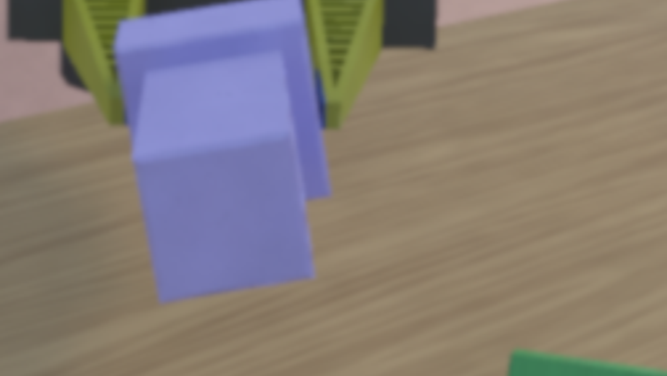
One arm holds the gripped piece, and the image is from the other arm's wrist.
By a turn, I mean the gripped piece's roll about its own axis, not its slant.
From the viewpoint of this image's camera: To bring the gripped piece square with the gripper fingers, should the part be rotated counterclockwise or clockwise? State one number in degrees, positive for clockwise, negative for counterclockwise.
11
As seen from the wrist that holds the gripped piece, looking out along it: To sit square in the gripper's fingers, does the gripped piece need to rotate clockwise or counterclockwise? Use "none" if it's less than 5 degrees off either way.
counterclockwise
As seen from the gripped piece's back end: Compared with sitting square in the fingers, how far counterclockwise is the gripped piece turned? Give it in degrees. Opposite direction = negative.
-11
